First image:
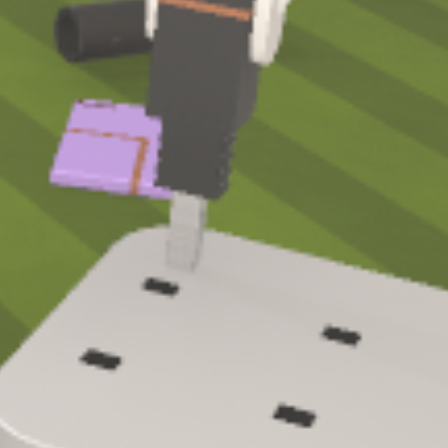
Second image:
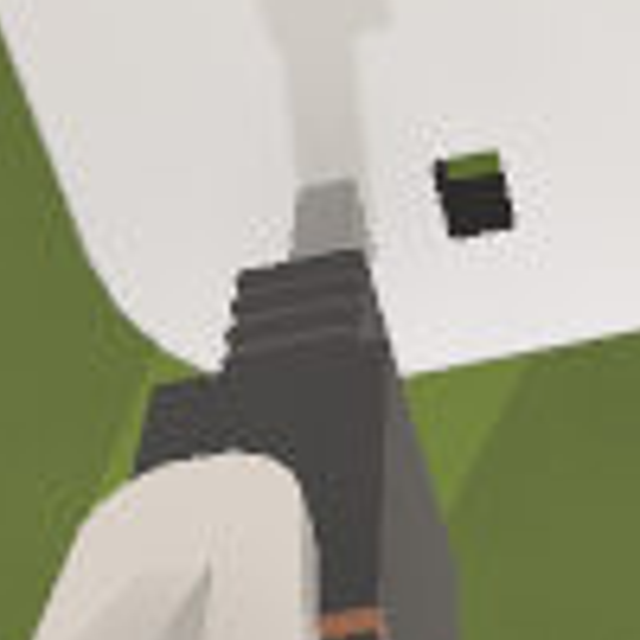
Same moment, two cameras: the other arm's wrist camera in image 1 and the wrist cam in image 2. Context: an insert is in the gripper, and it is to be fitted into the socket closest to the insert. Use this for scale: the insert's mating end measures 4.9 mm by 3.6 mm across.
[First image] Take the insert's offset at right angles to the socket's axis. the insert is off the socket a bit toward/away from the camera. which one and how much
away, 8.0 mm
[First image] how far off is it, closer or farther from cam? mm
farther, 8.0 mm
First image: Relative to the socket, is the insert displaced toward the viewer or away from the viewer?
Away from the viewer
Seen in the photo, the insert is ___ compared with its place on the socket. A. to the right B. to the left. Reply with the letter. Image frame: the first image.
A
